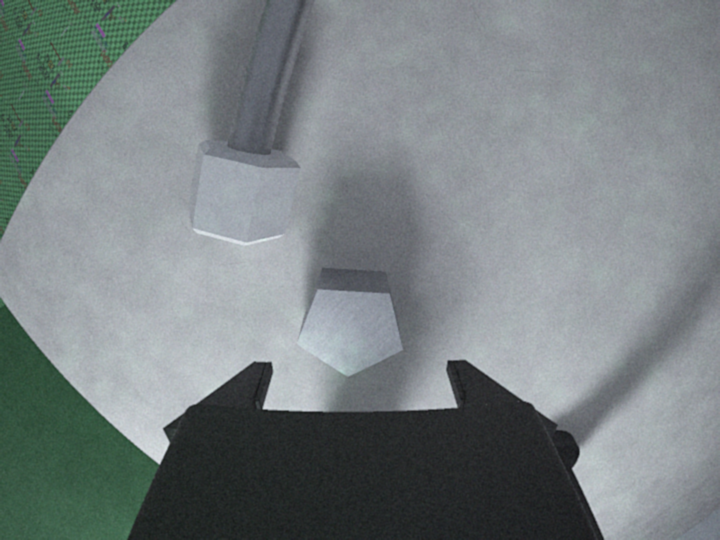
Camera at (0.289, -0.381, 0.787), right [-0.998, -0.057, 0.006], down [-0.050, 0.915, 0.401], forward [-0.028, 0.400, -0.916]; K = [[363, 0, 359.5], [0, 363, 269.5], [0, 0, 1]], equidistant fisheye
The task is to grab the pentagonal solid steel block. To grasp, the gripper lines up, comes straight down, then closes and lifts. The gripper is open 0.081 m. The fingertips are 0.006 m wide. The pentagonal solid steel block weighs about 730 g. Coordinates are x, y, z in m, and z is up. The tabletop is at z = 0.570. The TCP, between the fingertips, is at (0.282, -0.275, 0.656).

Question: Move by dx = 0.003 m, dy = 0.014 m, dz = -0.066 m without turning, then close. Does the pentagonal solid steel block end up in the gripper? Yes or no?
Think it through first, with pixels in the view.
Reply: Open fingertips: (290, 319) and (416, 318)
Their height above the table: 0.020 m
Way in: clear.
The fingers overlap it by 0.012 m from their tips.
Width at the pads: 0.059 m
Once gripped, the pads press on it about 20° from head-on.
Weight: about 730 g
Center of mass: (351, 319), 0.003 m horizontally from the middle of where it's gripped
The pads can hold that.
Answer: Yes

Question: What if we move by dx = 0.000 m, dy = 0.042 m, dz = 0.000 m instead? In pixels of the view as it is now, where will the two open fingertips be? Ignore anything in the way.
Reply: (279, 425) and (431, 424)

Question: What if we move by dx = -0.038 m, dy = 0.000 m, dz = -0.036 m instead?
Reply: (354, 329) and (496, 325)

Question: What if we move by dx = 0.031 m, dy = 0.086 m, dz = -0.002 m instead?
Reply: (237, 462) and (366, 468)

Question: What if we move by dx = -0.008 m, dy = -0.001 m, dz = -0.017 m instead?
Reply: (294, 345) and (454, 343)

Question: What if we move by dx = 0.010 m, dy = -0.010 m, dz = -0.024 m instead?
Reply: (262, 321) and (421, 320)

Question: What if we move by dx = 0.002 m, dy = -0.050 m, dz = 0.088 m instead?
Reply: (168, 436) and (560, 431)

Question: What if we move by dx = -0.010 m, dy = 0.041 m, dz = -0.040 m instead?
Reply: (306, 378) and (437, 376)

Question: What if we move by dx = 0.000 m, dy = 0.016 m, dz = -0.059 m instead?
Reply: (293, 327) and (422, 326)
